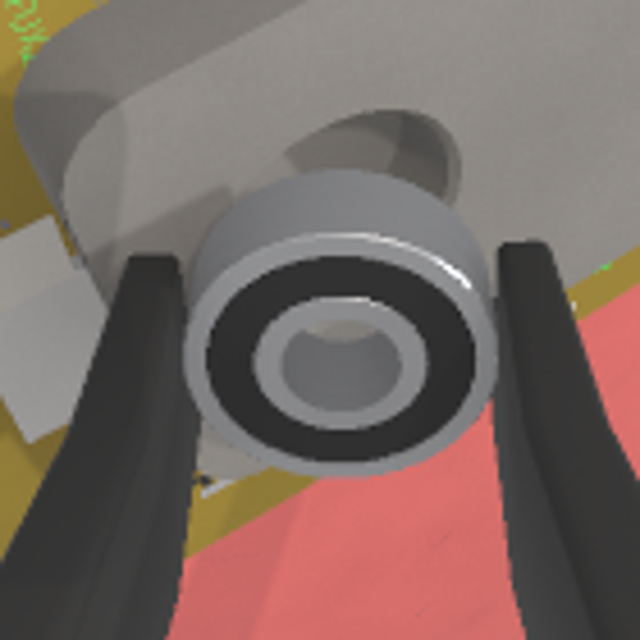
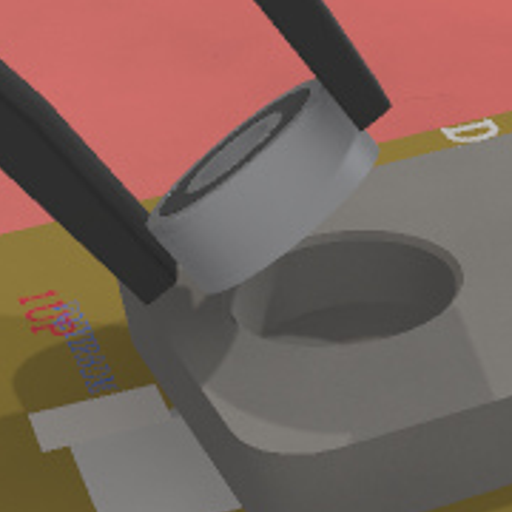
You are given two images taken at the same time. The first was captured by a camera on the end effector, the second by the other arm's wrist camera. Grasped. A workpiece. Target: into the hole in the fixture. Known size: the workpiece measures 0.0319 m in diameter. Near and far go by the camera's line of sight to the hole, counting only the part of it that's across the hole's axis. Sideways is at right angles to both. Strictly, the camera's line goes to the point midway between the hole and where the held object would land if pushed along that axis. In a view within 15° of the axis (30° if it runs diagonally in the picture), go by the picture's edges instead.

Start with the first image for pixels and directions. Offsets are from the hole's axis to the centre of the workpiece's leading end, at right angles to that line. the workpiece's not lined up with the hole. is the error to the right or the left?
to the left

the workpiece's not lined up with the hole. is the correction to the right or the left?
to the right

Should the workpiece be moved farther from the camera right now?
Yes

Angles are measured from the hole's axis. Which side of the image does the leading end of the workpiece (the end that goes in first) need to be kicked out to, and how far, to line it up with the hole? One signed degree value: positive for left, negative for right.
21°

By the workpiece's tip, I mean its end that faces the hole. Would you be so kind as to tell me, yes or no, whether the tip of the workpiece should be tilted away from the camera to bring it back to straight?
No
